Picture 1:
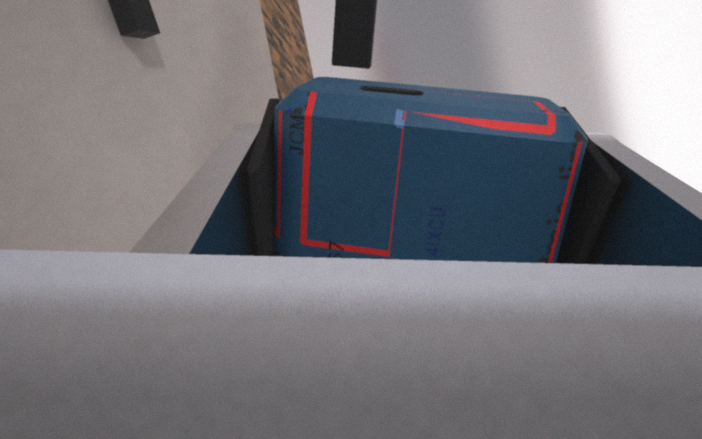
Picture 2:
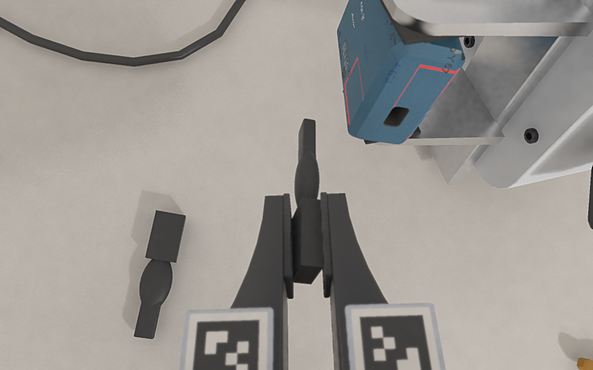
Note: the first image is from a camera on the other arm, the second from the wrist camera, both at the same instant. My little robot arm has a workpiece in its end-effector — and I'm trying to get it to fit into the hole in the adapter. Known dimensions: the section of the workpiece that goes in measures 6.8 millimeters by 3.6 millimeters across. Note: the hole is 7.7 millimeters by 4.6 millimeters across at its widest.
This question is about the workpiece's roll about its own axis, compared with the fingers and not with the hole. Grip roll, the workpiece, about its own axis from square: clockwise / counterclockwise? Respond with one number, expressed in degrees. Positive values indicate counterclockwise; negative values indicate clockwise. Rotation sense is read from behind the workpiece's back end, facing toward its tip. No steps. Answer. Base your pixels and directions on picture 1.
-15
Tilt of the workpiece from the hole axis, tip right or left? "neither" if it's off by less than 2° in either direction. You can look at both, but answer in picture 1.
neither
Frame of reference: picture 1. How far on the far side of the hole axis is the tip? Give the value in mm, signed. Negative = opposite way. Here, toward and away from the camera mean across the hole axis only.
24
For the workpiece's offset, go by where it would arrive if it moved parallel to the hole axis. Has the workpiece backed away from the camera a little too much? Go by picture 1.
Yes
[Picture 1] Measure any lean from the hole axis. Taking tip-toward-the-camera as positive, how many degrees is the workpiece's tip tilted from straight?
2 degrees
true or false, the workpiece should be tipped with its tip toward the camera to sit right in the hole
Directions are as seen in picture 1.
false
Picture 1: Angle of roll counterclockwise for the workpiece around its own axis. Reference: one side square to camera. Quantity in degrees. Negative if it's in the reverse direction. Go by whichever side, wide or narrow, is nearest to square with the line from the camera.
-7
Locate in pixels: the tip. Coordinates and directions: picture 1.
[351, 66]
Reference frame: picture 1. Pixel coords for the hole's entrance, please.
[391, 90]
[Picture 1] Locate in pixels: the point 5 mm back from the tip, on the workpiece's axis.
[353, 36]
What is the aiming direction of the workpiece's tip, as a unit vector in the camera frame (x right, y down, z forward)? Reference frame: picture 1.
[-0.08, 0.93, 0.35]
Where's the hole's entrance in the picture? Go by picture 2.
[396, 117]
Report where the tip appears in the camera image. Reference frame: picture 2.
[307, 126]
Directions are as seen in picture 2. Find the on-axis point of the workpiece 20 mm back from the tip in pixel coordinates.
[306, 185]
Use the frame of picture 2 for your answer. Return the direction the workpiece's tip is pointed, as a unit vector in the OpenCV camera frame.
[0.02, -0.84, 0.55]
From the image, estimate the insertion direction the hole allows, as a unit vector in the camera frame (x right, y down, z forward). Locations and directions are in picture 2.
[-0.02, -0.84, 0.54]
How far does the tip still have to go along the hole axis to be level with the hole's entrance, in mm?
0 mm
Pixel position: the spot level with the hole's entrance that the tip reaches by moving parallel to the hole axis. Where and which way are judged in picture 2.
[306, 125]
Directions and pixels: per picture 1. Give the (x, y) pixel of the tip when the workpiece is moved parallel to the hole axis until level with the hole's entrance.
[351, 68]
